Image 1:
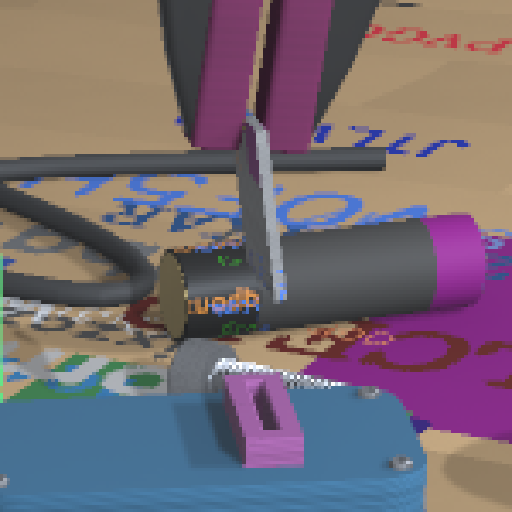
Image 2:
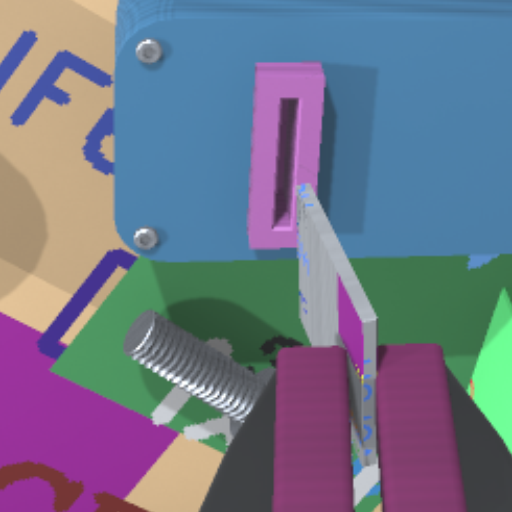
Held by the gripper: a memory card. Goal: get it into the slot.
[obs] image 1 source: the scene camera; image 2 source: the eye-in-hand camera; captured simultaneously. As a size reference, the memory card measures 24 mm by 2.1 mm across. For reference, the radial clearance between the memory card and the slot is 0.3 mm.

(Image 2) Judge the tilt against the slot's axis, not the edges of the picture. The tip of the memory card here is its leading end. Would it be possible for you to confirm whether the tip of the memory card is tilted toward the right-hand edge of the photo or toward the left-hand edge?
It is tilted toward the left-hand edge.

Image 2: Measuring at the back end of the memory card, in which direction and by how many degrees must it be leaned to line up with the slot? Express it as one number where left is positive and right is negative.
+8°

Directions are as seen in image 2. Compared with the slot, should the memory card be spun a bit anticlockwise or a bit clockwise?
clockwise

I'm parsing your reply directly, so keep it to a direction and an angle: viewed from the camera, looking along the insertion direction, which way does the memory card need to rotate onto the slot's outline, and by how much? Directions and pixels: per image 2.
clockwise 5°

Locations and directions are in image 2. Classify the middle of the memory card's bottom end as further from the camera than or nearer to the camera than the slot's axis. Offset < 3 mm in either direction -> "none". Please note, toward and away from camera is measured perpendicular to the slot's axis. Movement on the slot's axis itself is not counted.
none

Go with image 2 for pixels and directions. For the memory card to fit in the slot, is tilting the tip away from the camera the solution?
Yes
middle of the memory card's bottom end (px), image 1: (266, 280)
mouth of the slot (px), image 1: (263, 404)
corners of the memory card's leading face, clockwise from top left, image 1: (246, 262), (257, 259), (287, 300), (275, 302)
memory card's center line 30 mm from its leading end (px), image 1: (247, 124)
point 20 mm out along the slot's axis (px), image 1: (266, 303)
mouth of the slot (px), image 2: (286, 165)
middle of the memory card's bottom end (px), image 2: (304, 251)
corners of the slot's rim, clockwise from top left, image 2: (282, 100), (299, 100), (290, 228), (274, 228)
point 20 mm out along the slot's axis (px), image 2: (301, 234)
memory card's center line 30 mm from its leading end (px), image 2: (365, 385)
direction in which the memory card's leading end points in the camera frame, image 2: [-0.27, -0.39, 0.88]
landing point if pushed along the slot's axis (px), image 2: (286, 166)
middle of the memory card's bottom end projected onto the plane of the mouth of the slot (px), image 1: (262, 404)
